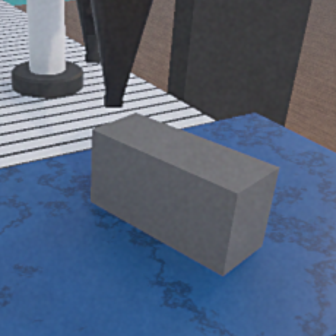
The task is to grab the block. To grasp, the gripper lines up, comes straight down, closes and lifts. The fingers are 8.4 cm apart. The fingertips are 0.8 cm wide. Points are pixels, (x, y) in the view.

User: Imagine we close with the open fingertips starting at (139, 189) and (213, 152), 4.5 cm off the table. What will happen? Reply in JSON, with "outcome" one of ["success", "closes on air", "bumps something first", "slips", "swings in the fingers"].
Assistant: {"outcome": "success"}
